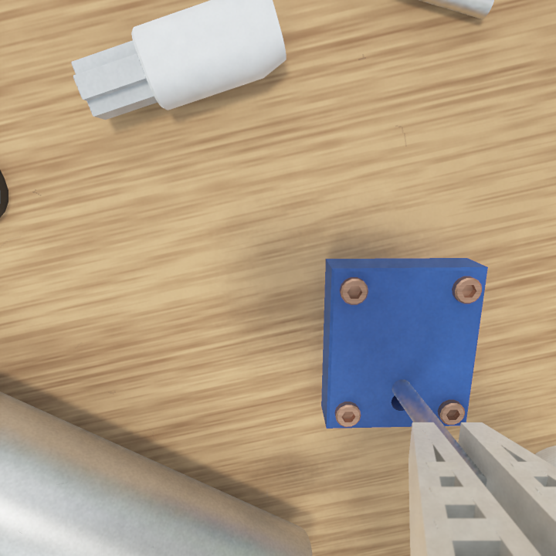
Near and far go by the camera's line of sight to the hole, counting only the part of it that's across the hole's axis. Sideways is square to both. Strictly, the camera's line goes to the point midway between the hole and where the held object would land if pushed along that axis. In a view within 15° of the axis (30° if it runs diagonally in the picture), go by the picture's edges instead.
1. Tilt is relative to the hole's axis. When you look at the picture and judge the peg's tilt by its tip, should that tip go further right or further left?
The tip should go further right.
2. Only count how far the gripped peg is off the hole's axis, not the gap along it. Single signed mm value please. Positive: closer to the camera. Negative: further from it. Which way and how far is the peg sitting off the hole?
4.1
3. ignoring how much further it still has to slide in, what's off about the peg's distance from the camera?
it's too close
